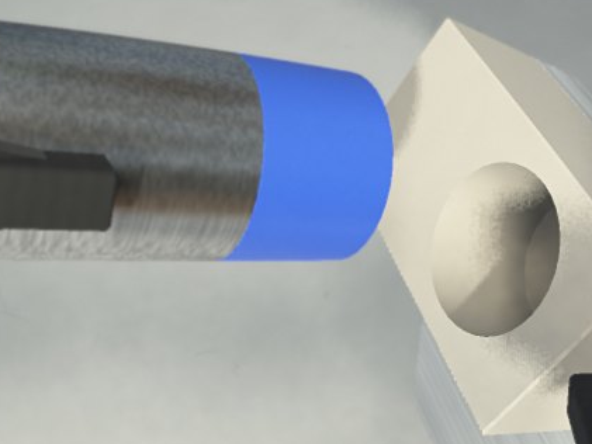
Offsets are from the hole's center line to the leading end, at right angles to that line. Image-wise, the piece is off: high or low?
High

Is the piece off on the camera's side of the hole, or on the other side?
the other side

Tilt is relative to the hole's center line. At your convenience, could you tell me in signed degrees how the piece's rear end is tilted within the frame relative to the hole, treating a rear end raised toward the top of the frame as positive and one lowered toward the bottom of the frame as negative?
-8°
